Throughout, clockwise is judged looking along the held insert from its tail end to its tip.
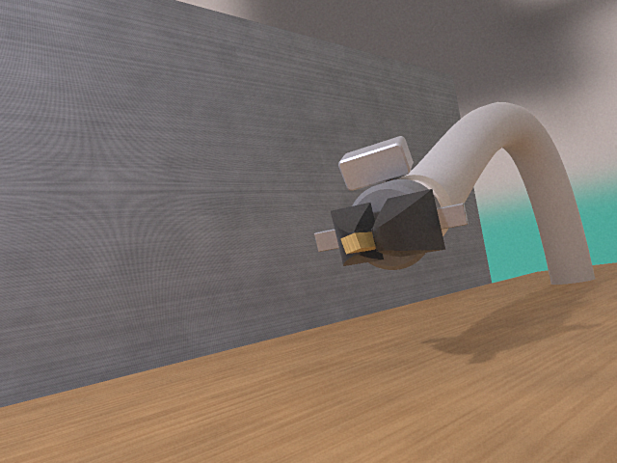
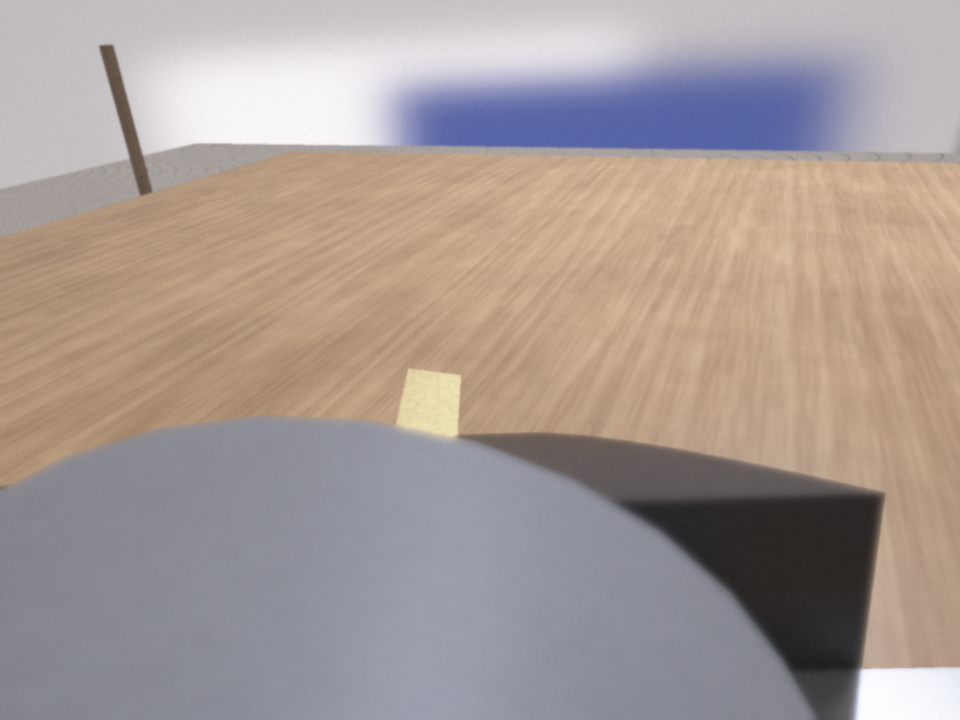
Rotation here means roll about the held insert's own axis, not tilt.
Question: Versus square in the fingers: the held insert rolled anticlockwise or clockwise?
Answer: Clockwise
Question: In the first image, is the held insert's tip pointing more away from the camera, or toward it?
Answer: Toward
